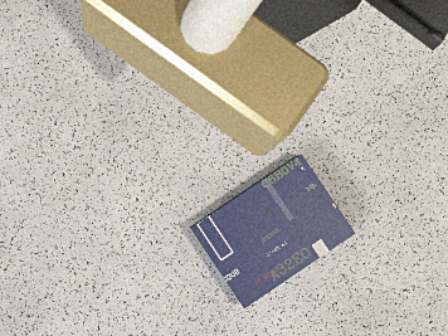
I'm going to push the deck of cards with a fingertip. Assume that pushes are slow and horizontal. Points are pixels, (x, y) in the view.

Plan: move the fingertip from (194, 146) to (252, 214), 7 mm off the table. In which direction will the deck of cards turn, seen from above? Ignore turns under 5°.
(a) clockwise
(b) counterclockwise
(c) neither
c
